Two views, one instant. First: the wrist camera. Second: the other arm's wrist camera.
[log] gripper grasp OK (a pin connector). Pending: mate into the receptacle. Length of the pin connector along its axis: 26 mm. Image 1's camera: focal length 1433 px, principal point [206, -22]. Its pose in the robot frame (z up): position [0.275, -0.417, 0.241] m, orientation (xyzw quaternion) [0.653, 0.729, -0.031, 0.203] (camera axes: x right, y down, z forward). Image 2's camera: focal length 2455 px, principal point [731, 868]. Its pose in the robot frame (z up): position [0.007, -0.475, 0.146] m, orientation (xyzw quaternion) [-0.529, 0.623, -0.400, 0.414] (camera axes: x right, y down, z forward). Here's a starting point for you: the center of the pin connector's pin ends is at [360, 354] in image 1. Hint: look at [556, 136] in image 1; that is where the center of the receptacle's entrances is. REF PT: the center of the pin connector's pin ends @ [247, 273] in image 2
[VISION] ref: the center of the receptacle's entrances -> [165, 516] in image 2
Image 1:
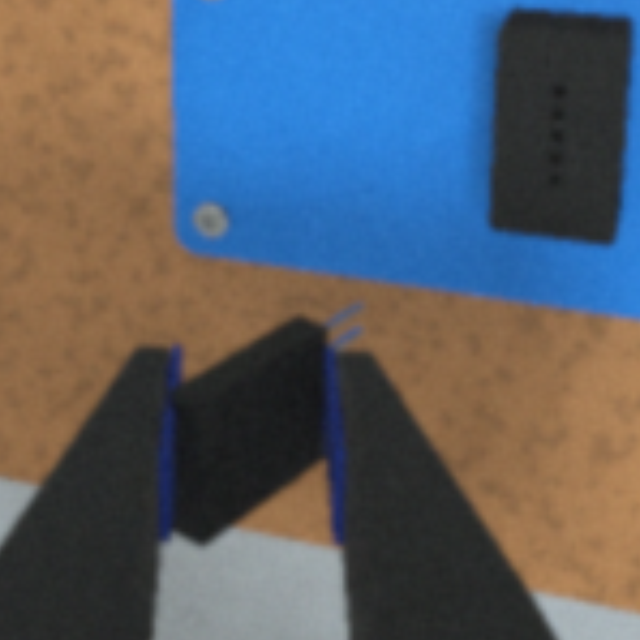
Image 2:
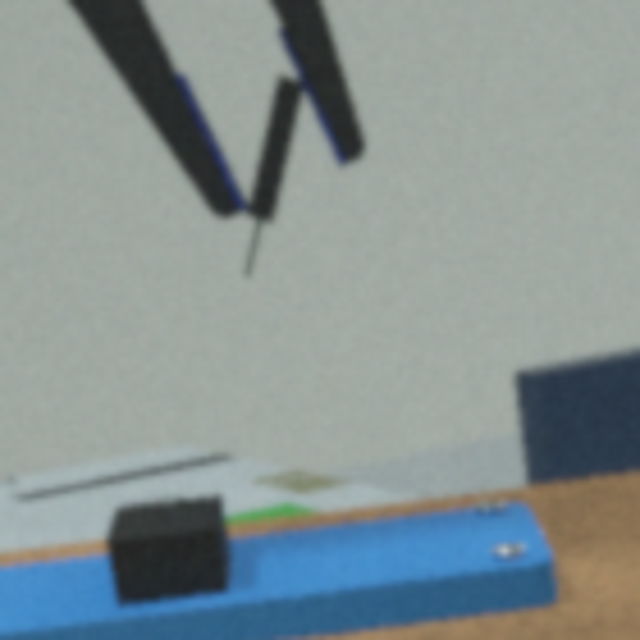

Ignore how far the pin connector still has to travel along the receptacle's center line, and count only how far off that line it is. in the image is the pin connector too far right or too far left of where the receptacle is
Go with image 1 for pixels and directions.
too far left

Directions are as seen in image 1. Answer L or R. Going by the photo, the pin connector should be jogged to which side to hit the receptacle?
R

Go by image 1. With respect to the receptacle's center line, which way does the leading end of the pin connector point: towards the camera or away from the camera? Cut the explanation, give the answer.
Towards

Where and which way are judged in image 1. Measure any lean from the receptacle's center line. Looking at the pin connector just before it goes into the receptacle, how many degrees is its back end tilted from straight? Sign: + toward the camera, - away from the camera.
-9°

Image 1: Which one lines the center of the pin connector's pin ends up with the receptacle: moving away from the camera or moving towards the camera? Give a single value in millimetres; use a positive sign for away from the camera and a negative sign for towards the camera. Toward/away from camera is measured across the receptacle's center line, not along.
-18.9

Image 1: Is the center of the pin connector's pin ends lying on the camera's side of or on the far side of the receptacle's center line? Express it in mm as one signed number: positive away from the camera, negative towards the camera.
18.9

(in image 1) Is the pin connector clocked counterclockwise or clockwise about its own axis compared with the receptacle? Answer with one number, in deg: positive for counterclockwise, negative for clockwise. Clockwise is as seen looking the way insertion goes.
0

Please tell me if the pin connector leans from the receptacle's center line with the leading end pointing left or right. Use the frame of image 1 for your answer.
Right

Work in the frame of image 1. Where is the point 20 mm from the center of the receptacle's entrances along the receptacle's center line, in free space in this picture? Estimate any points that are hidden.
[533, 202]

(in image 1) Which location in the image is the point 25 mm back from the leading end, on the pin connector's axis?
[189, 467]

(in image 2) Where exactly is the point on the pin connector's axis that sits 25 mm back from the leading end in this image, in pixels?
[290, 83]

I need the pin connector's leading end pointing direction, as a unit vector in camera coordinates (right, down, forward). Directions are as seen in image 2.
[-0.27, 0.93, 0.25]

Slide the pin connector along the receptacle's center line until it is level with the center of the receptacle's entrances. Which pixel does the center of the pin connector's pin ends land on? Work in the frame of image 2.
[280, 483]

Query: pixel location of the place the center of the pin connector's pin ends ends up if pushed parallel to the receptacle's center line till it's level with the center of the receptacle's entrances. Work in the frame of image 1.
[418, 242]

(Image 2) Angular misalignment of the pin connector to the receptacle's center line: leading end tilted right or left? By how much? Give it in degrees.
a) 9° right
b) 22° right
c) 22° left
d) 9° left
c

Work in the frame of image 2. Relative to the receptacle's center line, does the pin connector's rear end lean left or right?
Right
